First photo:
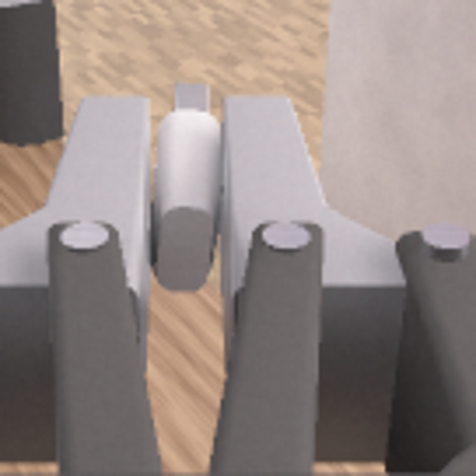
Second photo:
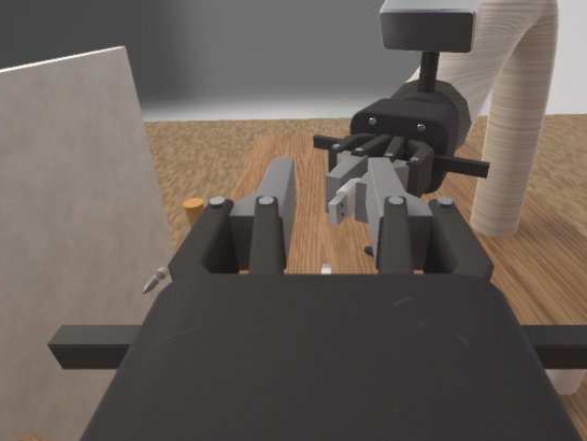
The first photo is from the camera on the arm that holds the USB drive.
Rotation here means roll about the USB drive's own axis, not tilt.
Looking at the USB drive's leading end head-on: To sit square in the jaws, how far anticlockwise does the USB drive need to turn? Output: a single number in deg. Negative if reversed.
-6
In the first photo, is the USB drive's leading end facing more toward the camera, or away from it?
away
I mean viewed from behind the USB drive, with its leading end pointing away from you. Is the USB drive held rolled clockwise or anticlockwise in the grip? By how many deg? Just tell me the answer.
clockwise, 6 degrees
